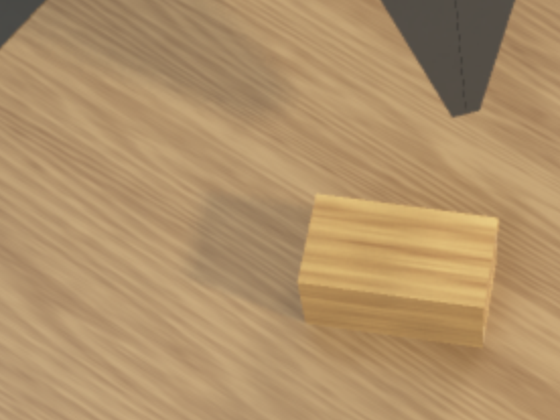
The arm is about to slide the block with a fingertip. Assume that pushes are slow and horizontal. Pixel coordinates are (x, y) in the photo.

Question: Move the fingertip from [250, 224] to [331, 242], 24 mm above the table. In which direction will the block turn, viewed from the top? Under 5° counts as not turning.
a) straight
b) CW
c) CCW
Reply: a
